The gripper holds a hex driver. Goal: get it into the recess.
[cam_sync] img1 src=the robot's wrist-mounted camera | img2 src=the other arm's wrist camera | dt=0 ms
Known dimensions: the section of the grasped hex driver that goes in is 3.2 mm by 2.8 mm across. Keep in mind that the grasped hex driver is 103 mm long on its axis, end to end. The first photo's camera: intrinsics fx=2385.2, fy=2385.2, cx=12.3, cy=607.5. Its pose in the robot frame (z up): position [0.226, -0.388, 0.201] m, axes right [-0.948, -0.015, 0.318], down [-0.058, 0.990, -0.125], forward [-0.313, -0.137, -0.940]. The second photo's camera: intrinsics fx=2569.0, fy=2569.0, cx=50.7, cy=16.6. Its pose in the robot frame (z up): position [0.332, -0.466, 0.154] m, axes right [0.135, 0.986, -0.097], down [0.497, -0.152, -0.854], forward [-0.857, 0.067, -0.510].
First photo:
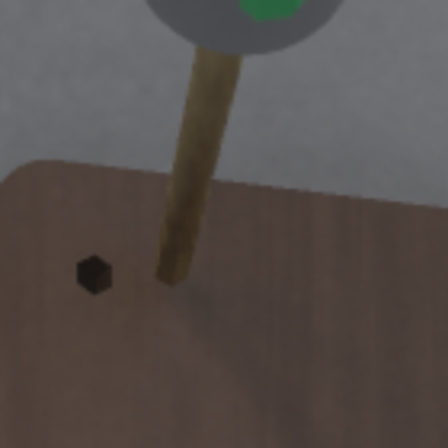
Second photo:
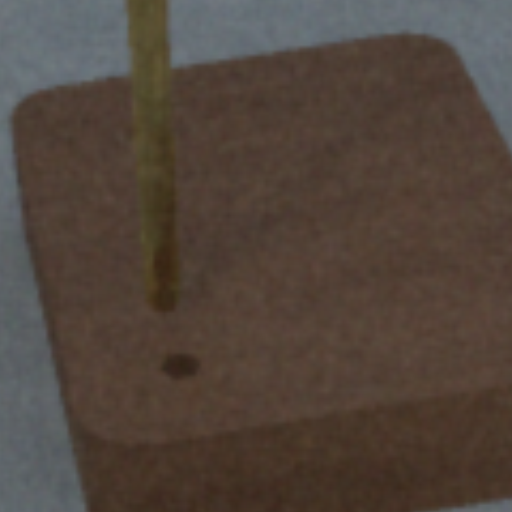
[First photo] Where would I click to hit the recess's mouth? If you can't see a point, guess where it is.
(94, 274)

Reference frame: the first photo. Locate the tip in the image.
(170, 269)

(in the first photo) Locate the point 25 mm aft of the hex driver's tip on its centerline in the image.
(192, 173)

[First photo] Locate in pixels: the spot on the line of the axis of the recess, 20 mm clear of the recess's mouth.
(183, 209)

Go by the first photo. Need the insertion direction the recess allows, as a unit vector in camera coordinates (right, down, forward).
[-0.32, 0.12, 0.94]

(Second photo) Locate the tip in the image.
(162, 300)

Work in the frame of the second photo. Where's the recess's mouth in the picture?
(181, 366)

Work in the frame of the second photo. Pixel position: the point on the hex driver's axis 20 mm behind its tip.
(155, 163)

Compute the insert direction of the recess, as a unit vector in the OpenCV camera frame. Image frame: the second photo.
[0.10, 0.85, 0.51]

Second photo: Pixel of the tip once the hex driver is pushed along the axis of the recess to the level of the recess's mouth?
(165, 325)

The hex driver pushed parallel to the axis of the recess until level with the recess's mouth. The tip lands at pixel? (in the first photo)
(158, 277)

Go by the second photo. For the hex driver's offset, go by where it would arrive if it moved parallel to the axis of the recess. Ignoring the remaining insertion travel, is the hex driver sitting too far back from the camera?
Yes.

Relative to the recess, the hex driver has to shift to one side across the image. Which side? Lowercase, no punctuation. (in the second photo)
right

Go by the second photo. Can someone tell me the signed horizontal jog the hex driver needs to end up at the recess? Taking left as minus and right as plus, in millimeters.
+1.1 mm

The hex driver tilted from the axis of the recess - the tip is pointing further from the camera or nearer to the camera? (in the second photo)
Further

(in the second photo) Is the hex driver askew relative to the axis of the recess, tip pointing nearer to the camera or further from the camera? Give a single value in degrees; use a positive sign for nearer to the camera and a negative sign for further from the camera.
-18.5

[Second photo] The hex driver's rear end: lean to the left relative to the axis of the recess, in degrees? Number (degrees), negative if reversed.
-1.4
